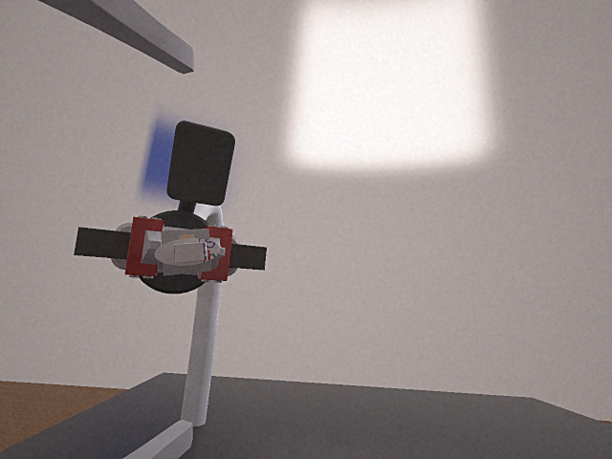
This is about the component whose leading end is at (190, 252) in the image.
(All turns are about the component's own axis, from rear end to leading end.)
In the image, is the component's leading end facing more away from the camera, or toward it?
Toward

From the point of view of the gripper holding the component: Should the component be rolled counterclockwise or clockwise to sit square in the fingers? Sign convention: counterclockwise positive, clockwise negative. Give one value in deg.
11
